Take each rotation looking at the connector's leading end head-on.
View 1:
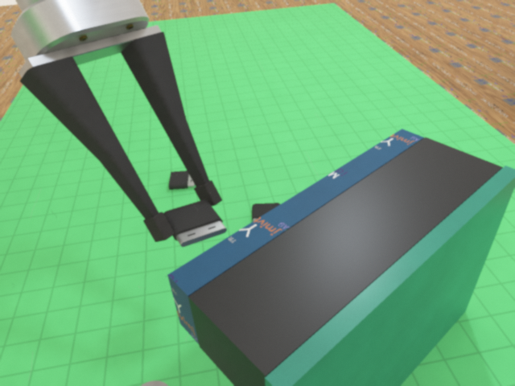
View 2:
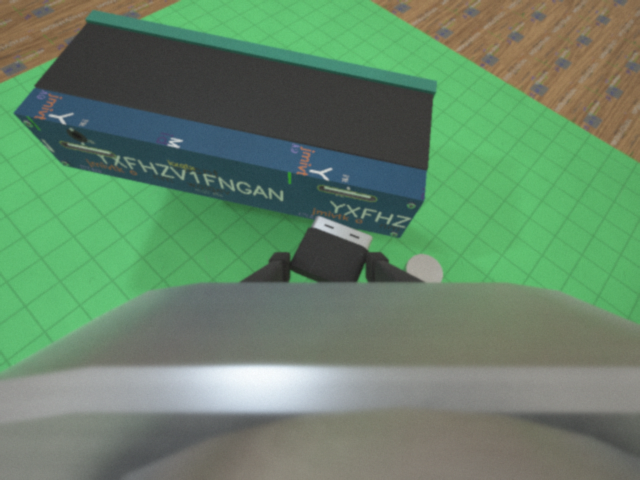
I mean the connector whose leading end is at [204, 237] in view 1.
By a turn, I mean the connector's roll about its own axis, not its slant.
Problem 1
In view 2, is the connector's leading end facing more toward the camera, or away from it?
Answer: Away
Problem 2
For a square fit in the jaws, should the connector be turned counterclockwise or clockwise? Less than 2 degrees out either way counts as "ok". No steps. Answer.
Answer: ok
